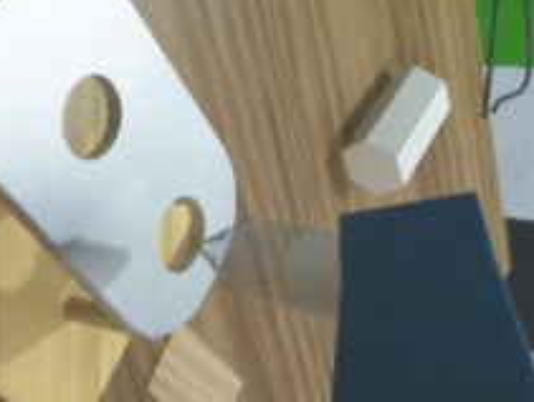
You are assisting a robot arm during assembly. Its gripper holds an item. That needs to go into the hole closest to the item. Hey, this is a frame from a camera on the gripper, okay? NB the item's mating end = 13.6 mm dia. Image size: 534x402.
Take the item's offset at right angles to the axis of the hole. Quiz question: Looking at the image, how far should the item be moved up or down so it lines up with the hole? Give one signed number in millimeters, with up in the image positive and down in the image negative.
+1.7 mm

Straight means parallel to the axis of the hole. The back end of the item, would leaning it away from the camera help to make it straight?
Yes

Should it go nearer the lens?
No
